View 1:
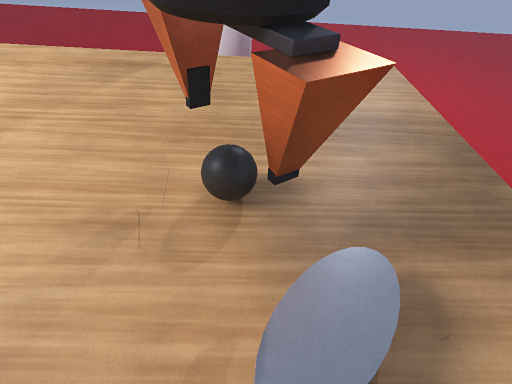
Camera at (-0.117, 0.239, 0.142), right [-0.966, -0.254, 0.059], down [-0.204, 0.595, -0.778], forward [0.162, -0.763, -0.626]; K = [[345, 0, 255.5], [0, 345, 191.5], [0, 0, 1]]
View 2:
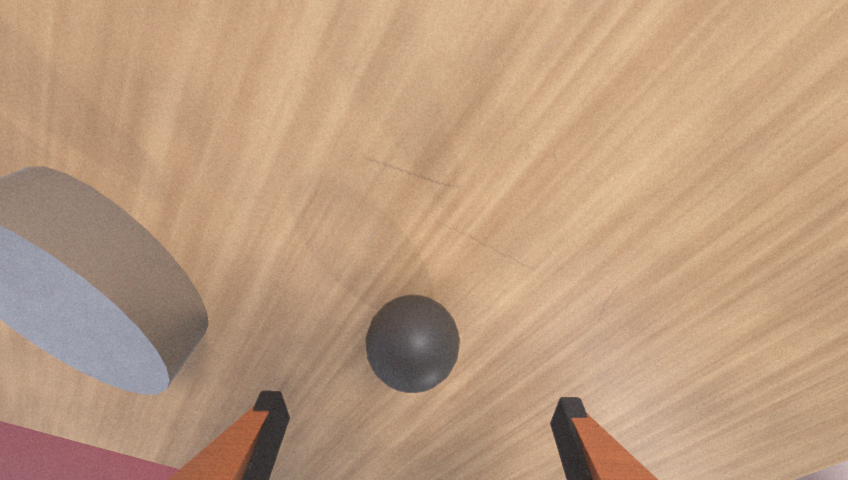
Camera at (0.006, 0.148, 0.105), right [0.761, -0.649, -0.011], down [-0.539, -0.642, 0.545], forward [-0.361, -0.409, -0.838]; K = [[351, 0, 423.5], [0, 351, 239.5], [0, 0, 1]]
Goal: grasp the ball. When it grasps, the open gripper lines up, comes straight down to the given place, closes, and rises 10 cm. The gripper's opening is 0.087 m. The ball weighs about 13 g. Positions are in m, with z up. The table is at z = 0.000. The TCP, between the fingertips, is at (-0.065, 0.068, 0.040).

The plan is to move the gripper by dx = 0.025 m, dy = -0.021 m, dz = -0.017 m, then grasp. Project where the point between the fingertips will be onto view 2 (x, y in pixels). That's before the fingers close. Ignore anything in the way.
(511, 363)

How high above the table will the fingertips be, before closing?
0.023 m

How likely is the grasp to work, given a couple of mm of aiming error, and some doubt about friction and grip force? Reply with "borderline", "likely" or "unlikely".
unlikely

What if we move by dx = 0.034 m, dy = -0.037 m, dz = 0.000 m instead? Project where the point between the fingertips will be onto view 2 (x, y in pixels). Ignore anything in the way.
(568, 419)

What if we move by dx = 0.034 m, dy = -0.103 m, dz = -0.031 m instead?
(613, 415)

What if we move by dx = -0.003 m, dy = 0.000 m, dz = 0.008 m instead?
(412, 434)

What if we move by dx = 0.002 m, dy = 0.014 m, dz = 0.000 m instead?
(394, 384)
